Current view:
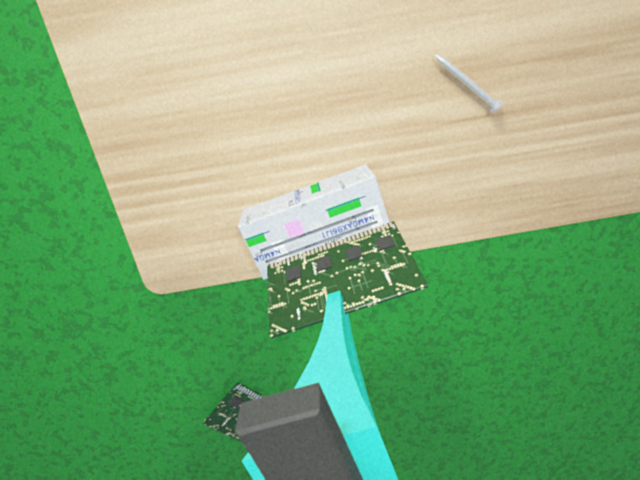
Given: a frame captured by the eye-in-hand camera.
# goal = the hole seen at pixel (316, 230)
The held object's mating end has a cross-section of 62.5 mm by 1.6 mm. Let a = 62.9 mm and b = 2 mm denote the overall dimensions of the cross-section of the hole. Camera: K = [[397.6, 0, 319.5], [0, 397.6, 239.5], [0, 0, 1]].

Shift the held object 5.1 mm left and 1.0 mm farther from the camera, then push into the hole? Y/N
No. Swing the held object's tail end 12° closer to the camera, pivoting on its leading end. Then make that move, and push it straight in.
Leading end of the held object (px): (330, 244)
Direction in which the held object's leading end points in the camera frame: [-0.13, -0.57, 0.81]
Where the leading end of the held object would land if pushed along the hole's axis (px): (325, 226)
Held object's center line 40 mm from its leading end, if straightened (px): (340, 286)
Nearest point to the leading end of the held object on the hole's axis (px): (319, 248)
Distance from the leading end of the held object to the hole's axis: 5.2 mm
